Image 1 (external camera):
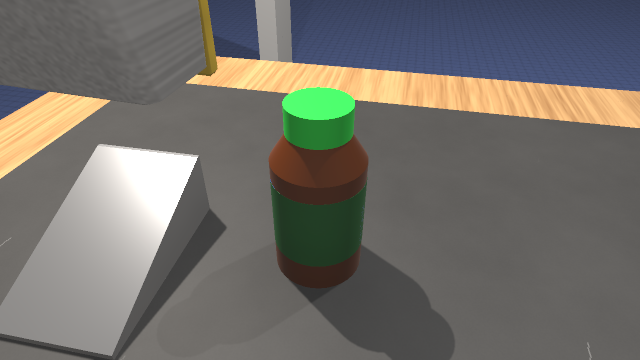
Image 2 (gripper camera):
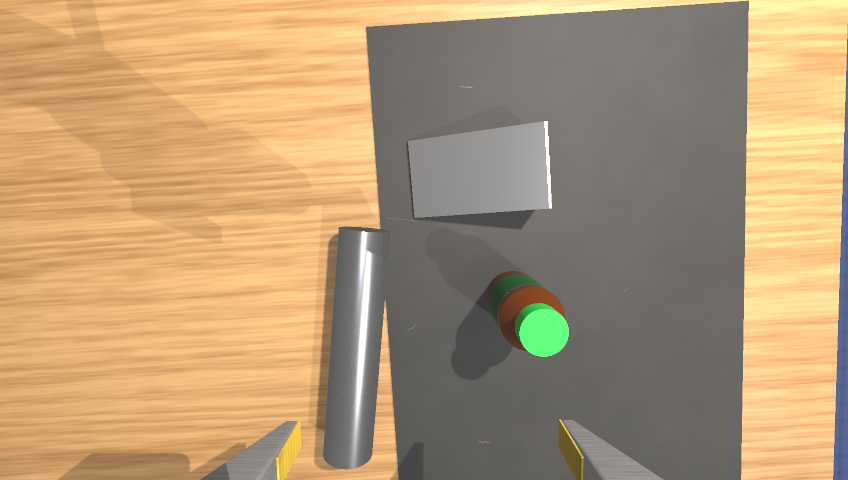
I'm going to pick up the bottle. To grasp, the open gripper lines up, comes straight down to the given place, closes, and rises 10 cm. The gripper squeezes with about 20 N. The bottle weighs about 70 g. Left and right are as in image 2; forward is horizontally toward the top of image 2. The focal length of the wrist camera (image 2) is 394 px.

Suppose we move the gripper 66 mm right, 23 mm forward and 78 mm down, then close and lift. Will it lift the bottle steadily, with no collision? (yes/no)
yes
